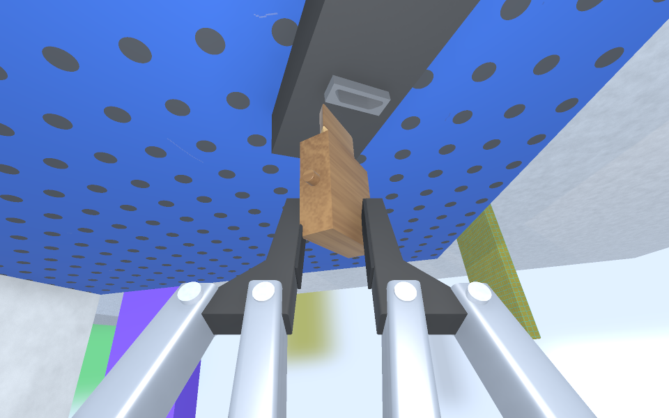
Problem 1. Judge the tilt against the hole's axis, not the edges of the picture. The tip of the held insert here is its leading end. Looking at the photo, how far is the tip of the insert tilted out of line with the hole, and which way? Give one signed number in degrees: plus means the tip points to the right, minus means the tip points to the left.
3°
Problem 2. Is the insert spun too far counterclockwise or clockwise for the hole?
Clockwise
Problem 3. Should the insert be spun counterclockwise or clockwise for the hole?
Counterclockwise
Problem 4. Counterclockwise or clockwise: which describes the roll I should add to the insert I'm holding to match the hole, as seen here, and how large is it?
Counterclockwise, 37°.
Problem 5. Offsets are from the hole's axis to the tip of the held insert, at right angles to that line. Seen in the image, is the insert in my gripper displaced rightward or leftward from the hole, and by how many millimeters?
Leftward, 10.9 mm
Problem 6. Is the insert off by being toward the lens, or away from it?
Toward the lens, 16.9 mm.
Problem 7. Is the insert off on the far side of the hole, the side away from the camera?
No
